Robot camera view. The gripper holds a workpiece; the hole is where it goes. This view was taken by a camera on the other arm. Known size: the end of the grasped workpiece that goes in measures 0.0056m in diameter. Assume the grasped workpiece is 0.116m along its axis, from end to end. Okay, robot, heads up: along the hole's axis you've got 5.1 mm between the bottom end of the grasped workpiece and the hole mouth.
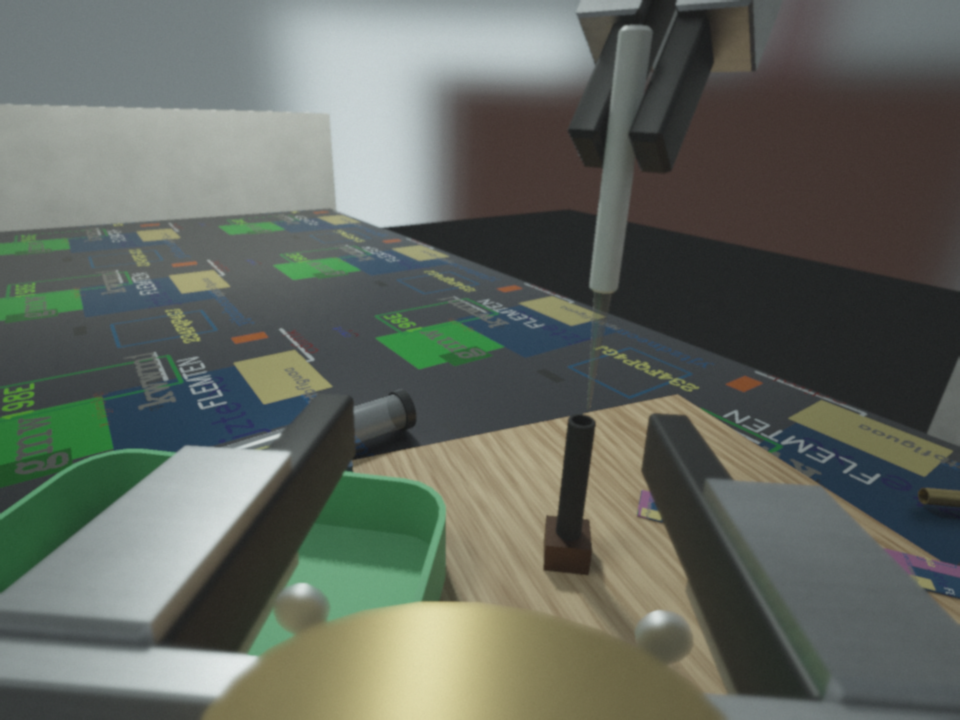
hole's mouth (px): x=581, y=420
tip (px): x=588, y=409
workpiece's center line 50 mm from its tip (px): x=605, y=270
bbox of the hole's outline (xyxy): [571, 415, 592, 425]
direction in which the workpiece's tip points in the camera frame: [-0.03, 0.91, 0.41]
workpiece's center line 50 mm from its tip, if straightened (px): x=605, y=270
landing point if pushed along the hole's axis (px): x=586, y=421

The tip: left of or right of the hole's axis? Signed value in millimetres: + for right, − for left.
2

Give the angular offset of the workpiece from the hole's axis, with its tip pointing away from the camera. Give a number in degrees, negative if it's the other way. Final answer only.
0

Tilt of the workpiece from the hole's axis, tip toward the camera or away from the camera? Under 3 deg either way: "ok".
ok
